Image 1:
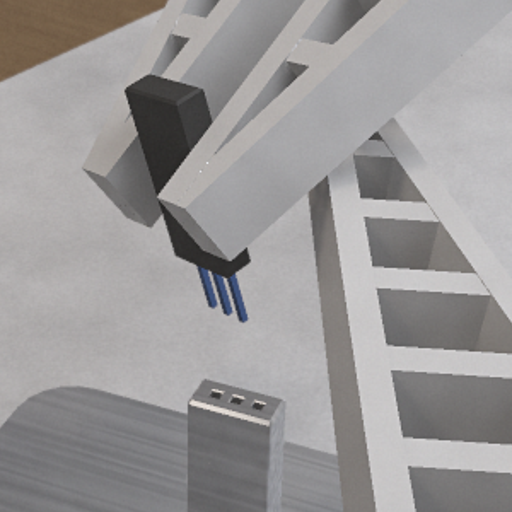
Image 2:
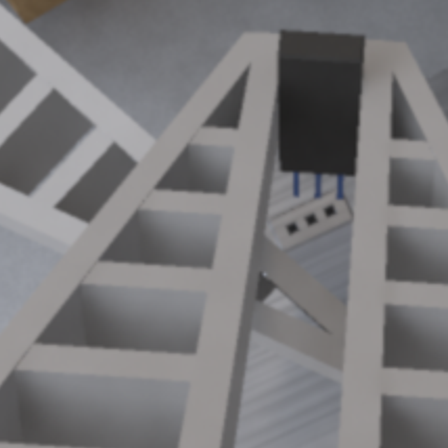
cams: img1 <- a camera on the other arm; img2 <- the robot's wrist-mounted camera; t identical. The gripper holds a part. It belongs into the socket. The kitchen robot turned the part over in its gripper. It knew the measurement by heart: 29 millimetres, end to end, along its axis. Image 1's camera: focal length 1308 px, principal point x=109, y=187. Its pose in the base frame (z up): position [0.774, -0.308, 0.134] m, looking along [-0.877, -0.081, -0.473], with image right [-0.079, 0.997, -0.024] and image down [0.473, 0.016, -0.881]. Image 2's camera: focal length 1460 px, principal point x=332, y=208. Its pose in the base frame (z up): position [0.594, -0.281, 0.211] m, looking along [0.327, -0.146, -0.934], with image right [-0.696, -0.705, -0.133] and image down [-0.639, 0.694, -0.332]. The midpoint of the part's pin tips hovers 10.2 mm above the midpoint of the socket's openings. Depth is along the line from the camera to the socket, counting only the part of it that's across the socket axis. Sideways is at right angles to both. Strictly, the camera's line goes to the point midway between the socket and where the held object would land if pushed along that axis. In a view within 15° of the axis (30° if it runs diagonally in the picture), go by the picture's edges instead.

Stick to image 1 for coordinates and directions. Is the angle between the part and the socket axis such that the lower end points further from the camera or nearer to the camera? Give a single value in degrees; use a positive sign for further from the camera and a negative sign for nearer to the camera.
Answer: 2
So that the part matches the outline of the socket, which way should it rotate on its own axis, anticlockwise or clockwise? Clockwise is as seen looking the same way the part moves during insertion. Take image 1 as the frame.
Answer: Anticlockwise
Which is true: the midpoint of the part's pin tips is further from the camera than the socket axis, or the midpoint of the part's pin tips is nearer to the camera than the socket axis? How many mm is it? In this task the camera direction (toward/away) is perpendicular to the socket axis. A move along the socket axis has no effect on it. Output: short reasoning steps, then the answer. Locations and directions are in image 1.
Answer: Image 1: lower end at x=228, y=313, socket at x=236, y=399
Image 2: lower end at x=317, y=195, socket at x=311, y=219
Let g be the gap along the axis, d the offset away from image 1's camera, and s the offset to the right in image 1
s ≈ -1.2 mm
In image 1 it looks 9.4 mm out along the axis: 0.79 g + 0.61 d = 9.4
In image 2 it looks 2.2 mm out along the axis: 0.36 g - 0.88 d - 0.33 s = 2.2
Solving: g = 10.2 mm, d = 2.1 mm
Answer: Further, 2.1 mm
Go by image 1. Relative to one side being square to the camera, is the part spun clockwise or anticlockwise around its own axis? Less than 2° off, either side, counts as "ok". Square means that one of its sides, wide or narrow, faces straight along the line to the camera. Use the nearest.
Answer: Anticlockwise
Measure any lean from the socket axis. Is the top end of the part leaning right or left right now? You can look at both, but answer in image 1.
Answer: Left
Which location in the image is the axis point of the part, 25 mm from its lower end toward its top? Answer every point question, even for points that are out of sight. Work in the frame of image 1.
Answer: x=171, y=118
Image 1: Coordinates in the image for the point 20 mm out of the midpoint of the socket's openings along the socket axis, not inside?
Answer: x=240, y=247
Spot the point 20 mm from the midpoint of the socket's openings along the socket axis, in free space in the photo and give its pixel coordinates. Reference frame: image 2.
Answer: x=284, y=160
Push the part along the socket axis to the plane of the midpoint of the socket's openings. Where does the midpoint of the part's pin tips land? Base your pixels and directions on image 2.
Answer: x=329, y=224
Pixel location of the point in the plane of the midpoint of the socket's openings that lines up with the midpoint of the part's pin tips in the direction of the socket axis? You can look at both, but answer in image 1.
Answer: x=226, y=387
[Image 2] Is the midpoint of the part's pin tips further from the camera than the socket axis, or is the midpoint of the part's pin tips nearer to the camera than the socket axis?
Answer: Nearer
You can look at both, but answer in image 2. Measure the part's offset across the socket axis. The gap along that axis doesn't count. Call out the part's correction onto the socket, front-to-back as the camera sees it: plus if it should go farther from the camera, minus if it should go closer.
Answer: +1.6 mm
